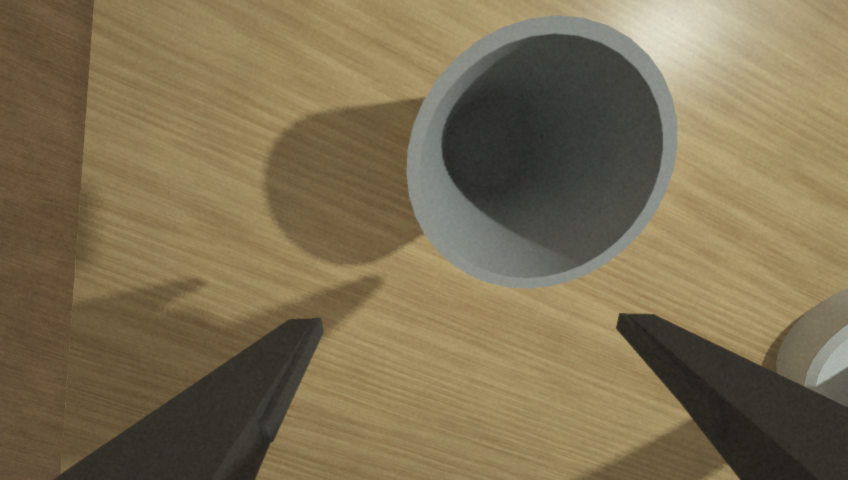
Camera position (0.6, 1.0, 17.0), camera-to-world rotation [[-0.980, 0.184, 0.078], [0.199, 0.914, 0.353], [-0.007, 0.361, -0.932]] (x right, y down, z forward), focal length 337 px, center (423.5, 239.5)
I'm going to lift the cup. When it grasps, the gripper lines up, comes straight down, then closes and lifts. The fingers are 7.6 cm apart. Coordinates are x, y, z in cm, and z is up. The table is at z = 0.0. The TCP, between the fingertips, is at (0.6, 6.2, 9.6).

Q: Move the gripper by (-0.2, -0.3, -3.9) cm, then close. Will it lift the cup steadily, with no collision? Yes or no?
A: No

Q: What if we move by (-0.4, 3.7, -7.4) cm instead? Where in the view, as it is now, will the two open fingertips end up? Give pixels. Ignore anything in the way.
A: (395, 295) and (546, 293)

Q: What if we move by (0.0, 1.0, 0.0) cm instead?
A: (334, 354) and (616, 350)
